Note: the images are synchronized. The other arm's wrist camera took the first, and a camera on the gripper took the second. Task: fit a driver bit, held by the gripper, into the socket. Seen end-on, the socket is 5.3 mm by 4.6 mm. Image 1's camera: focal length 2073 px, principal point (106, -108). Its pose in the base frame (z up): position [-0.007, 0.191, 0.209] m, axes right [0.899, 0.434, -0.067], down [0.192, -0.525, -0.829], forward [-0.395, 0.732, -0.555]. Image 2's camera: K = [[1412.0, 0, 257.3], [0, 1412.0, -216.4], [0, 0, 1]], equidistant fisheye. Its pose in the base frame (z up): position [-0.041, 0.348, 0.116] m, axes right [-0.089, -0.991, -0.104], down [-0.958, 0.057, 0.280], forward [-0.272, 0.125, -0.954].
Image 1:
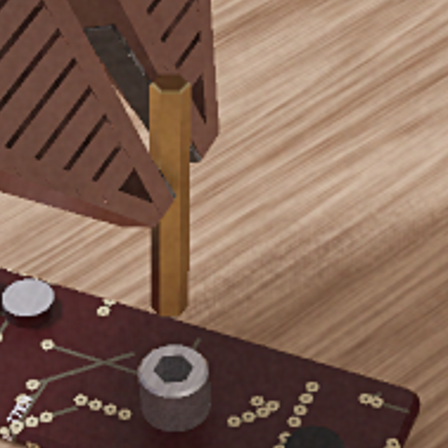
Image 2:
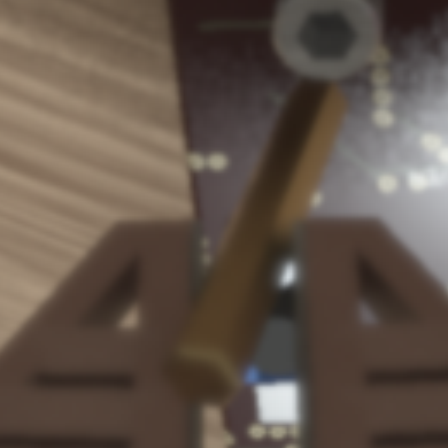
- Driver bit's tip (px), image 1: (169, 307)
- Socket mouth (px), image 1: (173, 368)
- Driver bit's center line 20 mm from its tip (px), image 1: (169, 176)
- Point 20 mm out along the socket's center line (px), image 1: (165, 255)
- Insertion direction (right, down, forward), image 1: [0.07, 0.83, 0.55]
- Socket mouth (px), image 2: (326, 36)
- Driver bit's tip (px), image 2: (318, 99)
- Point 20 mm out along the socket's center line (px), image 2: (309, 160)
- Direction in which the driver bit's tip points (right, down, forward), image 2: [0.23, -0.29, 0.93]
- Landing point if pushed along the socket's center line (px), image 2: (326, 35)
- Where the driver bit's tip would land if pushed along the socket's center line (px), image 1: (173, 368)
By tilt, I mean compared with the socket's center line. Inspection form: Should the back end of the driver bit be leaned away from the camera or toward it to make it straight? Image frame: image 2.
The back end should be leaned 2° toward the camera.
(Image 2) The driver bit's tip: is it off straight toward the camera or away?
Toward, by 2°.
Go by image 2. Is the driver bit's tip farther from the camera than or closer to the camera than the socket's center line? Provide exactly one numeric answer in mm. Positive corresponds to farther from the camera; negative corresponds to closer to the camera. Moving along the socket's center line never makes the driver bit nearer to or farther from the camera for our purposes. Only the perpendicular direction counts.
0
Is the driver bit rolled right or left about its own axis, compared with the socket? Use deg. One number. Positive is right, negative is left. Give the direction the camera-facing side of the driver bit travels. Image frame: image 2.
5
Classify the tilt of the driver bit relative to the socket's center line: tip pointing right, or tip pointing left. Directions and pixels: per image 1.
Left
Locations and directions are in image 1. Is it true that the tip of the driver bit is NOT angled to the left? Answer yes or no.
no
